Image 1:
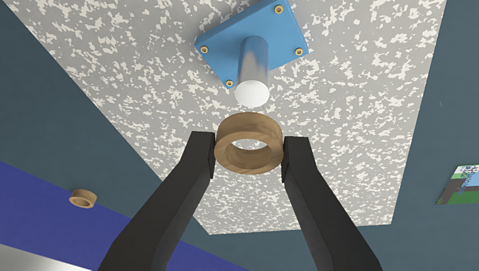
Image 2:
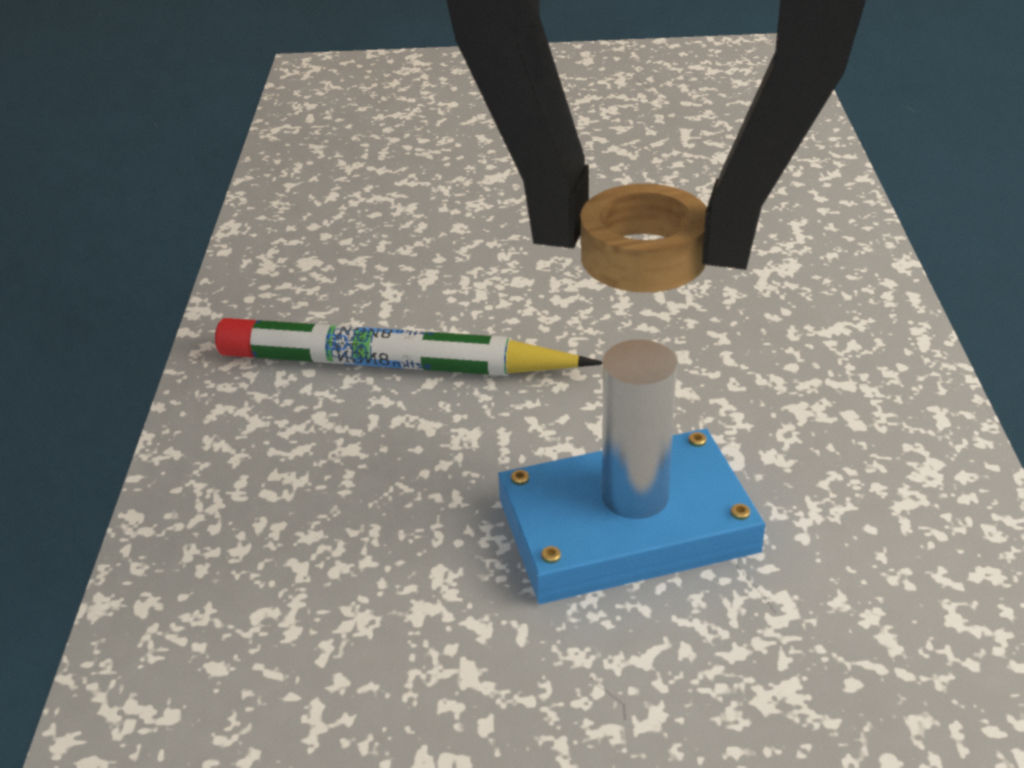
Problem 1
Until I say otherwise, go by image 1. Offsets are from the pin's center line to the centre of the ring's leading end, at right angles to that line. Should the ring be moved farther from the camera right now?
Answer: Yes
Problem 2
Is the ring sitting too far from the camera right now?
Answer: No
